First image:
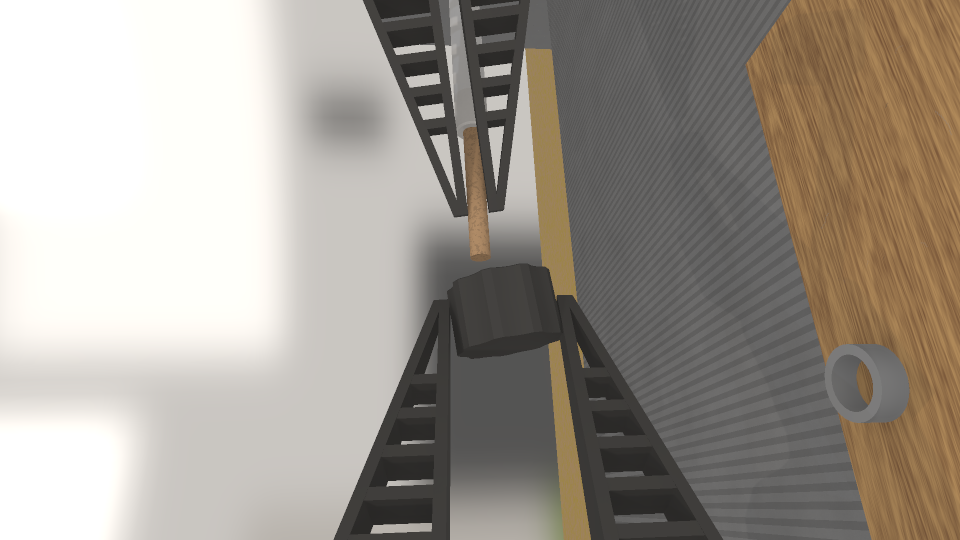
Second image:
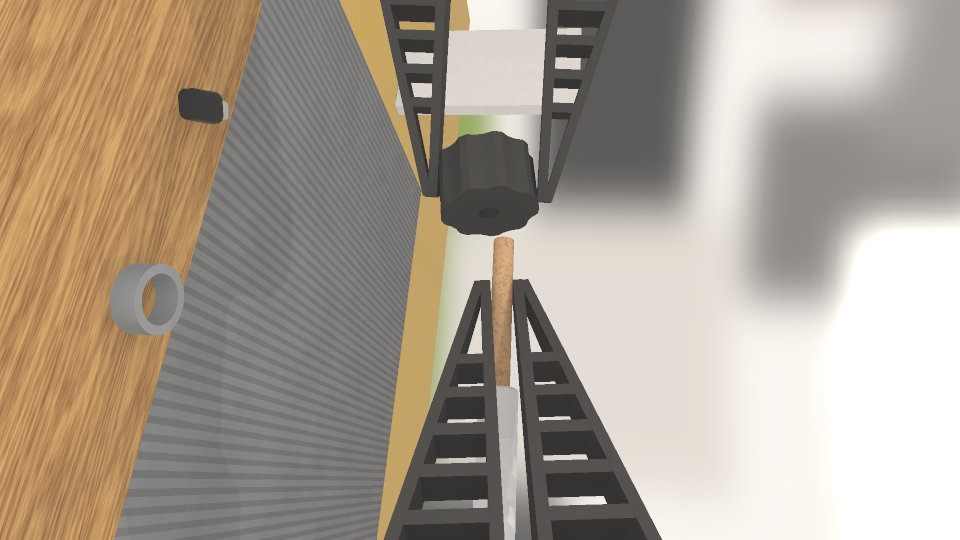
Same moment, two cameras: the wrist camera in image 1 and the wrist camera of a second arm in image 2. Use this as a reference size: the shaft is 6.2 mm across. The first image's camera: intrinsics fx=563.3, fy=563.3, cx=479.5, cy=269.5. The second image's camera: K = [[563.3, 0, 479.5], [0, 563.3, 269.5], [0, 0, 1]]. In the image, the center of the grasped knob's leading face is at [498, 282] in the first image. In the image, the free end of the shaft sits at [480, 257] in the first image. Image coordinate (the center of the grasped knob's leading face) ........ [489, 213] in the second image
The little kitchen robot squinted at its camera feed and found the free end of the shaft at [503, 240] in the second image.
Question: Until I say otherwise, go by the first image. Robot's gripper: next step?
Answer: Tilt the grasped knob's rear end 6.4 degrees left and 3.0 degrees towards the camera, pivoting on its leading end. Shift the grasped knob 0.005 m left and 0.001 m away from the camera. Then slide it straight on.
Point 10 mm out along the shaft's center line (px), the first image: [482, 289]
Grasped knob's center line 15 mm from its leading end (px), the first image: [508, 331]
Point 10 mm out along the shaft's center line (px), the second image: [505, 211]
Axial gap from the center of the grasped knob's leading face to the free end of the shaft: 0.009 m
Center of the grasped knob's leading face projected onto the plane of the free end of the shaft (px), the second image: [488, 238]
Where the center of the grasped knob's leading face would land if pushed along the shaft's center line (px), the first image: [496, 254]

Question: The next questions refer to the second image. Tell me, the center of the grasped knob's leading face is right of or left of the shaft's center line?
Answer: Left
